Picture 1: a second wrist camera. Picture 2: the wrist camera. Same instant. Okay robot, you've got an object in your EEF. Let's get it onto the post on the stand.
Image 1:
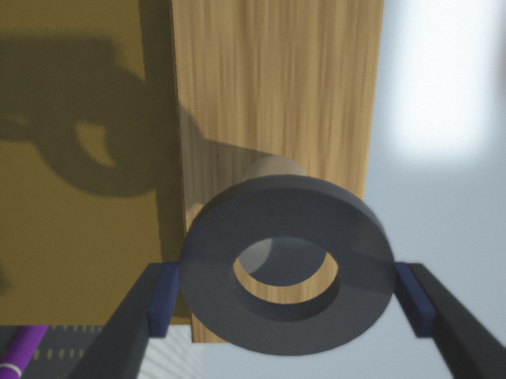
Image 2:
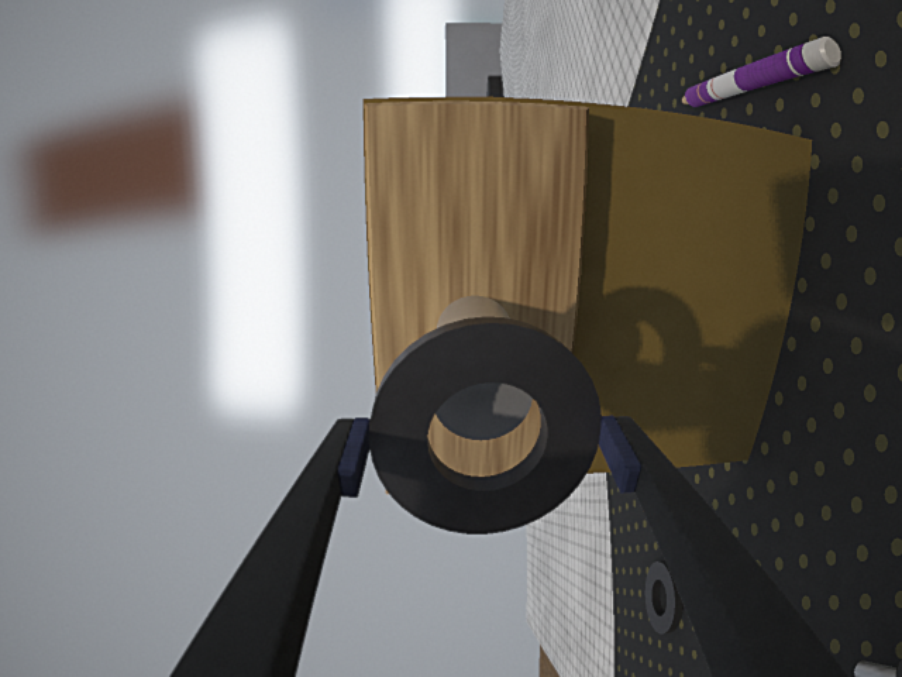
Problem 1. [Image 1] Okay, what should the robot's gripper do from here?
Tilt the object's back end 4.7° to the right and 6.7° toward the viewer, pivoting on its leading end. Move the object 1.1 mm away from the viewer. Then guide it straight on.

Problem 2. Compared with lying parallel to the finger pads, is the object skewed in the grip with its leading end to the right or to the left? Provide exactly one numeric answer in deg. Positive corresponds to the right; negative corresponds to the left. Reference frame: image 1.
3.7
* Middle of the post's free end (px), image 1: (281, 248)
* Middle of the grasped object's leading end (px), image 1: (285, 264)
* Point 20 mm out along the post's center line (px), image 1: (290, 314)
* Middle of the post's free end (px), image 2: (482, 398)
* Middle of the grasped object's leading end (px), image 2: (484, 427)
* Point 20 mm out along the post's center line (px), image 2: (490, 467)
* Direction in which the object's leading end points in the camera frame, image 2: [-0.07, -0.25, 0.97]
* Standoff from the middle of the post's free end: 7.7 mm
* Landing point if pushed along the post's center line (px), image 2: (481, 403)
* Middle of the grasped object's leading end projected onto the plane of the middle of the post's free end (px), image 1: (282, 243)

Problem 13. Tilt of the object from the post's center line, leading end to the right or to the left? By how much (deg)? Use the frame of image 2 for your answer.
4.7° left

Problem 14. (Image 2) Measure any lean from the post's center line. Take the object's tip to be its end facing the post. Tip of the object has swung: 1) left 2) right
1
